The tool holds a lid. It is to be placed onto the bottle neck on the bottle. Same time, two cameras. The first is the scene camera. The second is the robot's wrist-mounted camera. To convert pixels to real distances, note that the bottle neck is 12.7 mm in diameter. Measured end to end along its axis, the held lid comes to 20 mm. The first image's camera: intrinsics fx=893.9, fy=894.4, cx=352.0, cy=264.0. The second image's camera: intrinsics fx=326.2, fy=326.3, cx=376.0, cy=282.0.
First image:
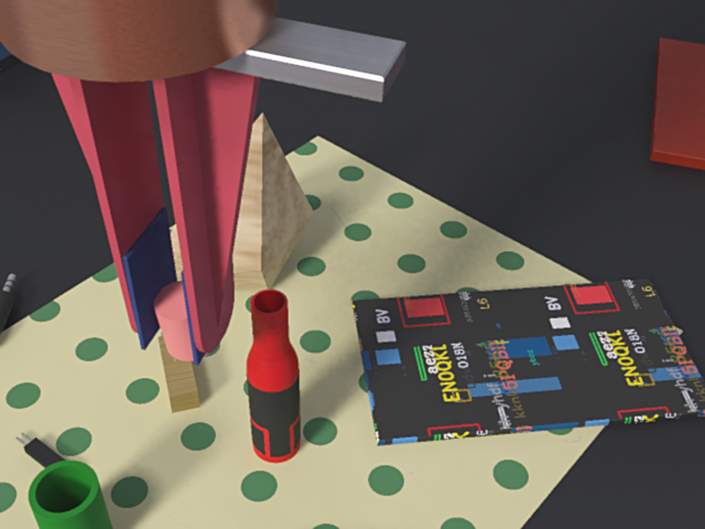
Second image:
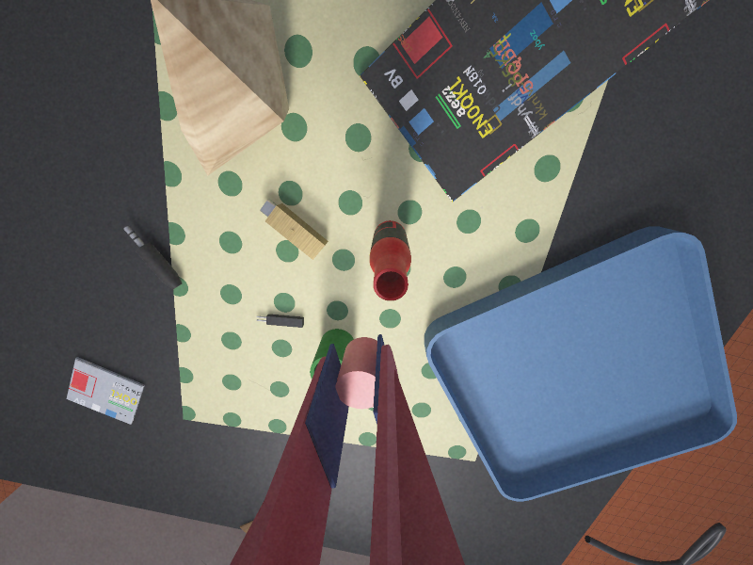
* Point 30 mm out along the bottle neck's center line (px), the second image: (391, 324)
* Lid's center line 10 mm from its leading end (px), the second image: (362, 371)
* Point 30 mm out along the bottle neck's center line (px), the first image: (265, 234)
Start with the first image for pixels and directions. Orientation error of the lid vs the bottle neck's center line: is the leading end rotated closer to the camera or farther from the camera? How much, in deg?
2 deg farther
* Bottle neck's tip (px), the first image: (269, 301)
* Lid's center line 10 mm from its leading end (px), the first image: (186, 320)
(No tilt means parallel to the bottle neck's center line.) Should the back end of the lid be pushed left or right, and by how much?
Right, 5°
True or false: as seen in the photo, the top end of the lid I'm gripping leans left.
True
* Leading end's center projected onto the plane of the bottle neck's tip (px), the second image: (366, 353)
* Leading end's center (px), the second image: (365, 354)
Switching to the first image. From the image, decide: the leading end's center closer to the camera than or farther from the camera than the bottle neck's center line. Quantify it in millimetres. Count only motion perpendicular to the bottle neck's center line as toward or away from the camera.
15.1 mm closer
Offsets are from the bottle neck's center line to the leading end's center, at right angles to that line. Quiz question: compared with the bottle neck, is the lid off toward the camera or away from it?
Toward it
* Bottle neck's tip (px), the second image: (390, 285)
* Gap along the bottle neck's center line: 0.8 mm
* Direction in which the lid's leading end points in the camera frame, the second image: [0.08, -0.42, 0.90]
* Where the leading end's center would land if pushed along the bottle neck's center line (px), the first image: (192, 343)
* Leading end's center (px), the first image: (192, 341)
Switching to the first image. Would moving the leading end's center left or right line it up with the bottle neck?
Right
